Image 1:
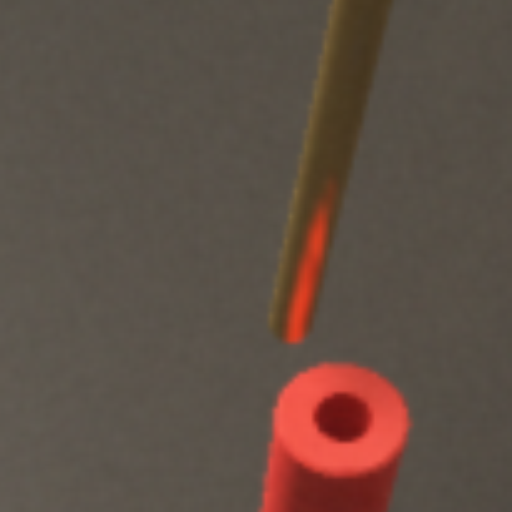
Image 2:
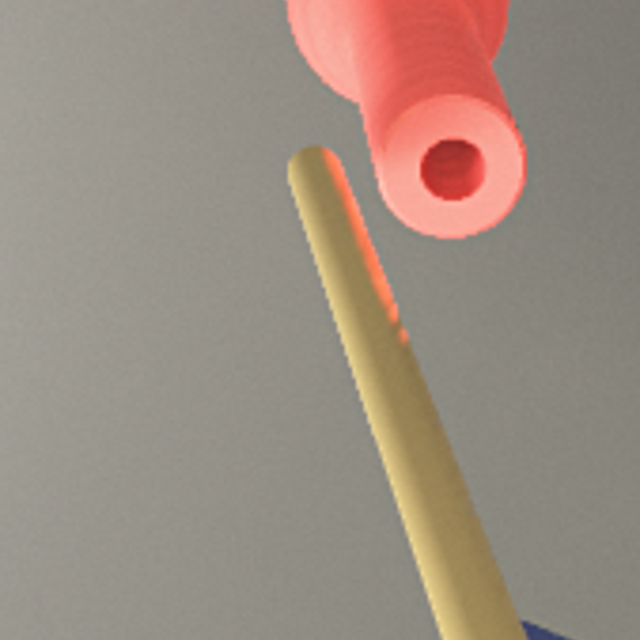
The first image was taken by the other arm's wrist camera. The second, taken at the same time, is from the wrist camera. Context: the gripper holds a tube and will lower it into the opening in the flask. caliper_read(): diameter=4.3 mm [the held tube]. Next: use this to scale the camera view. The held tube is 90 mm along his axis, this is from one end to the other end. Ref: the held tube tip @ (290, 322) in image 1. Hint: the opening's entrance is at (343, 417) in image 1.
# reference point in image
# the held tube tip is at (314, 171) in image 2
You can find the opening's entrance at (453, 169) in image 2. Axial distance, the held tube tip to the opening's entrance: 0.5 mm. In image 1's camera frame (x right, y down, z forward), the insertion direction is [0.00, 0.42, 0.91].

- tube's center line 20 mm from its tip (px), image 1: (318, 196)
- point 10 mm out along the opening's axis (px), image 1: (356, 354)
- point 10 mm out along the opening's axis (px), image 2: (469, 221)
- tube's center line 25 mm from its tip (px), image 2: (367, 316)
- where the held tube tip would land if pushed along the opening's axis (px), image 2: (313, 168)
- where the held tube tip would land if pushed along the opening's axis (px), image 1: (290, 325)
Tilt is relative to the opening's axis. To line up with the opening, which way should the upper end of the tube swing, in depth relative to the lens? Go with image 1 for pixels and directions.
Away from the lens
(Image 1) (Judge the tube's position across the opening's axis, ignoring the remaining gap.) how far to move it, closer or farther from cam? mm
closer, 9 mm
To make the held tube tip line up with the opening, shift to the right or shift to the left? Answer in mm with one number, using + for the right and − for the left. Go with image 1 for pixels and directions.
6
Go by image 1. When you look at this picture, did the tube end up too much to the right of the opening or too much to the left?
left
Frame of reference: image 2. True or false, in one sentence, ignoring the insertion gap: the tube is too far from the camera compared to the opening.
False, it is not too far from the camera.
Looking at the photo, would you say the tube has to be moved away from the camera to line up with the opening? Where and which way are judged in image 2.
Yes
